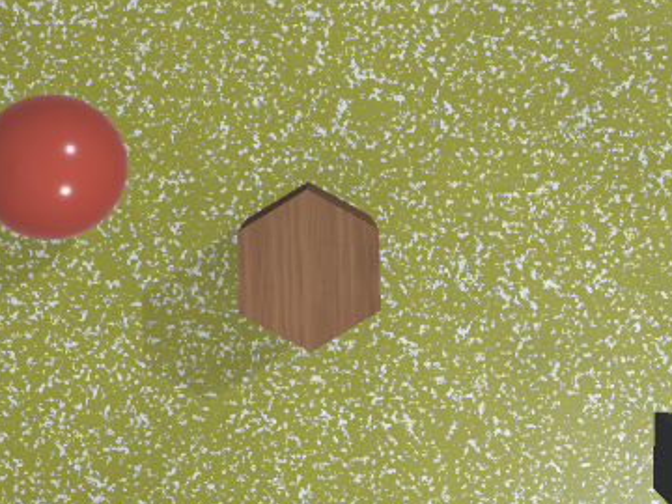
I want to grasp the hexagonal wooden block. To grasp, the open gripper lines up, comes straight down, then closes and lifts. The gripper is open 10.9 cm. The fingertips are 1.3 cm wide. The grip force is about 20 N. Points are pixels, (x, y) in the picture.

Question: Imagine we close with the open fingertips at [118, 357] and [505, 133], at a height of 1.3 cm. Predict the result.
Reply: It's held firmly, and lifts cleanly.
